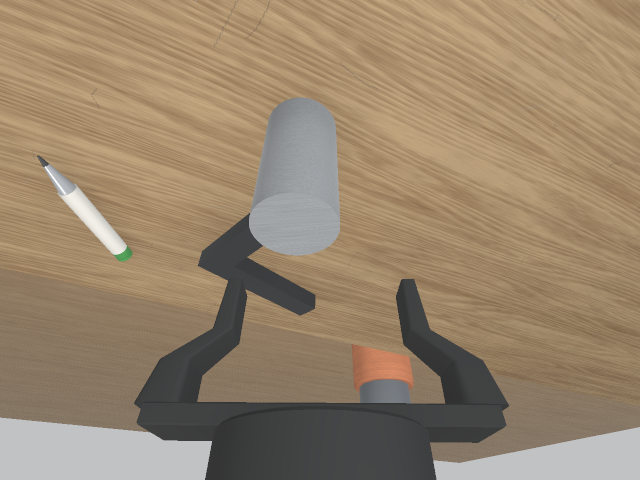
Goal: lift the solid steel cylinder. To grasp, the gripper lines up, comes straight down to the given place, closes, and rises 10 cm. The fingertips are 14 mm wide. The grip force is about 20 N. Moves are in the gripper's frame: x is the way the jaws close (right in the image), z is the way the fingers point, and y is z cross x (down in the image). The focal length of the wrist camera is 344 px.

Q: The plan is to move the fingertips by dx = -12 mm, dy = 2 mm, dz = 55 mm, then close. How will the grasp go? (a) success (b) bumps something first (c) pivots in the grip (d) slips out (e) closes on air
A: a

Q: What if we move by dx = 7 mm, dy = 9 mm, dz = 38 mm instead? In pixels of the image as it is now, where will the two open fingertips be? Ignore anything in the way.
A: (274, 231) and (399, 232)

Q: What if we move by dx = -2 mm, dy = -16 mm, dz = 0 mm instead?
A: (231, 263) and (399, 264)

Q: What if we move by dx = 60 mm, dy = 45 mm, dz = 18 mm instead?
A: (378, 305) and (492, 306)

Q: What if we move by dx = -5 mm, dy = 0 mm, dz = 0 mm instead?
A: (232, 288) and (385, 288)

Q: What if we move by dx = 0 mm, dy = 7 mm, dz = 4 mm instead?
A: (249, 290) and (394, 290)

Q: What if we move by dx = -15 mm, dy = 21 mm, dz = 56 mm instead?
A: (238, 220) and (348, 220)

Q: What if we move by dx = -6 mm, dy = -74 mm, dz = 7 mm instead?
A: (174, 96) and (423, 96)

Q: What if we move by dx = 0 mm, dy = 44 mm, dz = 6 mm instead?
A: (261, 326) and (381, 326)
